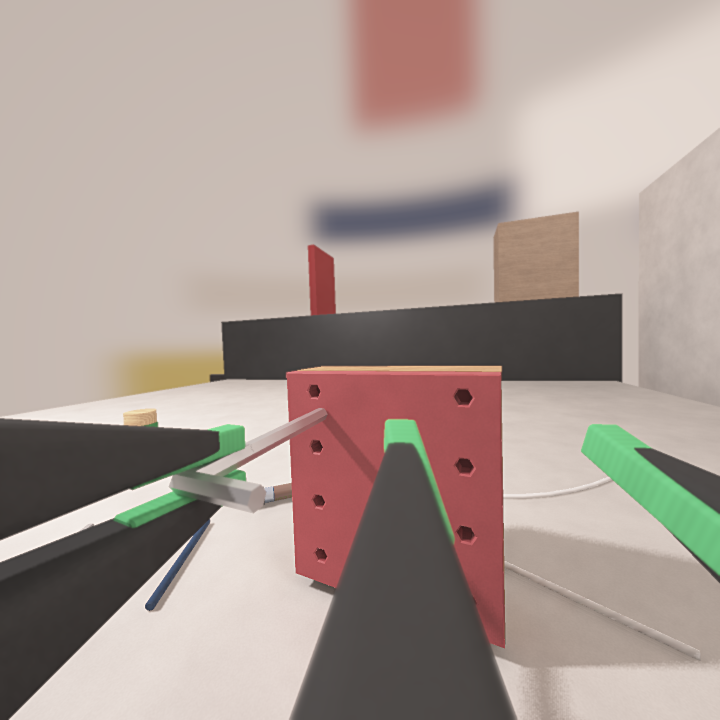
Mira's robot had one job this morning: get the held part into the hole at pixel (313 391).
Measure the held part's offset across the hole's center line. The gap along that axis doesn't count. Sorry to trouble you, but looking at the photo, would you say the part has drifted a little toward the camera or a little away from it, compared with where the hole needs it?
toward

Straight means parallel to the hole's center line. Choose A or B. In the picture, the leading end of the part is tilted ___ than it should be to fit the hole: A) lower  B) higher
B

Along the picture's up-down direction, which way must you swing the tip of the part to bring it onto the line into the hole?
Downward

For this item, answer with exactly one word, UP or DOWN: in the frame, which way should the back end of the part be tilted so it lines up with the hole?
UP

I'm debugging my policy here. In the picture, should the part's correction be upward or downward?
Upward
